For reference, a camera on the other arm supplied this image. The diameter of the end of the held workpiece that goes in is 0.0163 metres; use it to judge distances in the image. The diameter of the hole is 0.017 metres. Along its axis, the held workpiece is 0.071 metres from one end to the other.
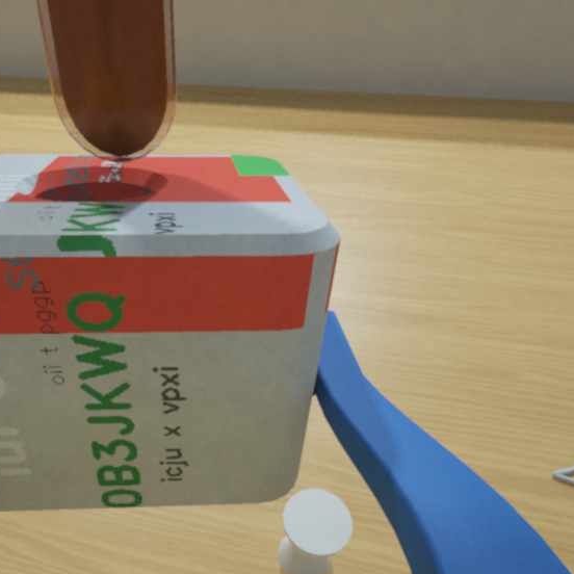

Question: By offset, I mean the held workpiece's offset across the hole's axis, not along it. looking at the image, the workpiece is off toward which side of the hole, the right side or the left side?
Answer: the right side

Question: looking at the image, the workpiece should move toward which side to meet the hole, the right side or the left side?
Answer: the left side

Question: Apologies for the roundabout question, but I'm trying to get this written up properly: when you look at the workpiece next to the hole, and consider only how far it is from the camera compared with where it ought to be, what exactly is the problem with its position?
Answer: It's too far from the camera
